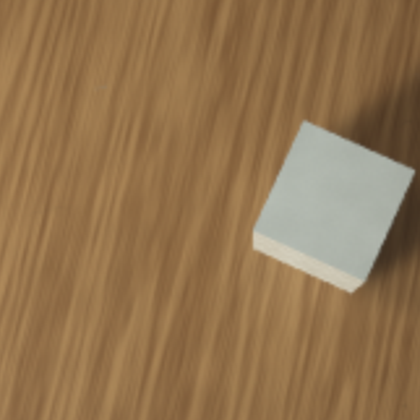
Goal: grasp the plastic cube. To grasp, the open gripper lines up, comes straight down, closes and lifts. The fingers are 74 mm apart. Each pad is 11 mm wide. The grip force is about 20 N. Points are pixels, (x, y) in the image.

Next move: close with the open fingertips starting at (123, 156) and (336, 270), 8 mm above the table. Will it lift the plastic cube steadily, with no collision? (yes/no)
no
